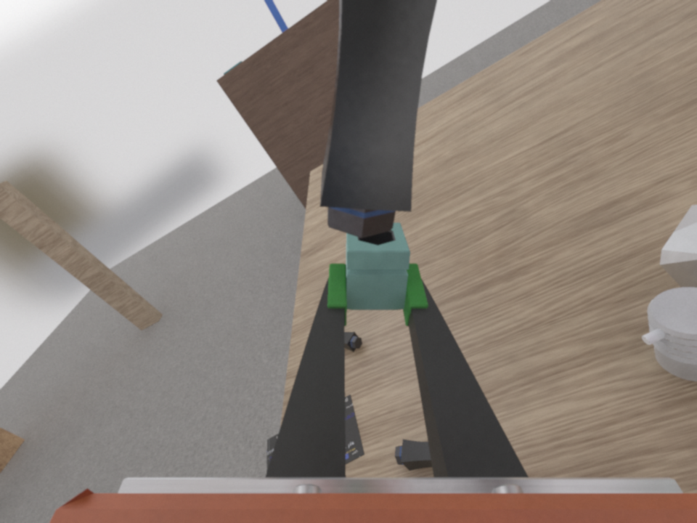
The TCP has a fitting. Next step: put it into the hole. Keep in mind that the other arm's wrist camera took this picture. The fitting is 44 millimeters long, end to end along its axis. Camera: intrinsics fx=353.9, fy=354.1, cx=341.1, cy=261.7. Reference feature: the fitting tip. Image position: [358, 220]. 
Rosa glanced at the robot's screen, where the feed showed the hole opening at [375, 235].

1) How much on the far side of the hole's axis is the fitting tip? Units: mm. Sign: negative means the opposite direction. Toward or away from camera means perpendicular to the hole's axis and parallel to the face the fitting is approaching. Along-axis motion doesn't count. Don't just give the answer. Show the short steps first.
Tip at [358, 220], hole at [375, 235]
Gap along the axis ≈ 27.0 mm
Pushed straight in, it lands at [355, 339]
Its miss has a component of 100.2 px toward the camera
Scale that way ≈ 2.05 px/mm
Offset = 100.2 / 2.05 = 48.9 mm
=> -48.9

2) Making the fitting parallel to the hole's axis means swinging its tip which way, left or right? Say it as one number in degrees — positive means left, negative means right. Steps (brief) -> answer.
Tip at [358, 220]
20 mm back along its center line: [373, 90]
If it were straight, that would be at [362, 89]
The difference has a component of 11.1 px right
At about 7.22 px/mm, that's 11.1 / 7.22 = 1.5 mm
Its rear end leans asin(1.5 / 20) = 4° that way, so its tip points left
=> -4

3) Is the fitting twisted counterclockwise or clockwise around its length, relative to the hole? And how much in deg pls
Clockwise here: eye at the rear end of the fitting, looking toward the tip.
Counterclockwise, 2°

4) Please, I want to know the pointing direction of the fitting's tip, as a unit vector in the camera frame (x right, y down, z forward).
[-0.07, 0.83, 0.56]

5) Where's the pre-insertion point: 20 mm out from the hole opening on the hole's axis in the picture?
[379, 174]
